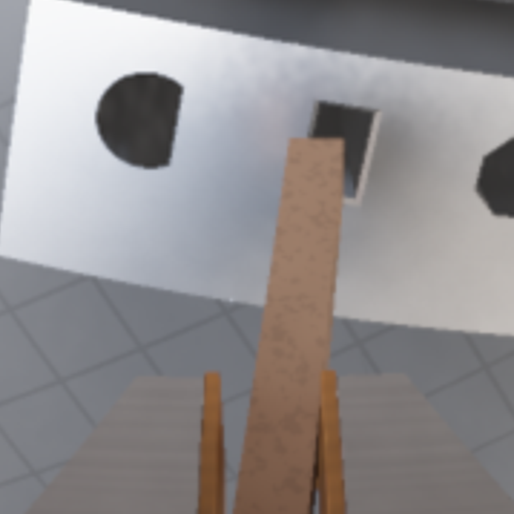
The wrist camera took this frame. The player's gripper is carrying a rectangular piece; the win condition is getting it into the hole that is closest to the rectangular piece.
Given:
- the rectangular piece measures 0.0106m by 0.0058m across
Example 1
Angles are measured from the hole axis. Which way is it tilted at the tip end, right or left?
right
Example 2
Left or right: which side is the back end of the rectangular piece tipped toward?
Left
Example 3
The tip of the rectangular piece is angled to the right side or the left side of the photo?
It is angled to the right side.
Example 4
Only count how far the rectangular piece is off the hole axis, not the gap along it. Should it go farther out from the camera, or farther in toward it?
Farther out from the camera, 1.8 mm.
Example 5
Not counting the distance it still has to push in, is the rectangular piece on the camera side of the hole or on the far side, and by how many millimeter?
On the camera side, 1.8 mm.
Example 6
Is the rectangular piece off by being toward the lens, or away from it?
Toward the lens, 1.8 mm.
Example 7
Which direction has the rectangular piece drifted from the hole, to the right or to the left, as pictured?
It has drifted to the left.
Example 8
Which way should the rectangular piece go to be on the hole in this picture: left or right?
right
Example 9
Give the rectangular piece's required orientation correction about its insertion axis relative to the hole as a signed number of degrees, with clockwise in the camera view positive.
11°
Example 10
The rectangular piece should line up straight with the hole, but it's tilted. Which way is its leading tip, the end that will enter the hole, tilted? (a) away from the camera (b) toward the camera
b
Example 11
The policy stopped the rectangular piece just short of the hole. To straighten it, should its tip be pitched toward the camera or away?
Its tip should be pitched away from the camera.
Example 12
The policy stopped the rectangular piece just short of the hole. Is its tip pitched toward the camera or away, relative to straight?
Its tip is pitched toward the camera.
